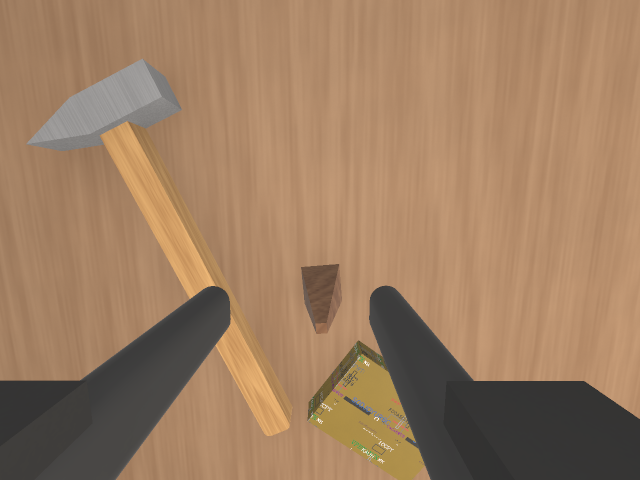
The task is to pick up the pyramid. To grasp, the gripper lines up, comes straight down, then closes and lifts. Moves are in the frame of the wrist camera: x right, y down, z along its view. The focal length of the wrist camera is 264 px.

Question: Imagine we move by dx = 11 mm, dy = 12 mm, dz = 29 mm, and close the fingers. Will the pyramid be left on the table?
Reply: No.

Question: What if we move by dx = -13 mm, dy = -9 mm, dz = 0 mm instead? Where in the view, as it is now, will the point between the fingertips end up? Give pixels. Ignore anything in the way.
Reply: (271, 288)

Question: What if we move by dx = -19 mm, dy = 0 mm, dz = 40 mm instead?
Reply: (271, 291)
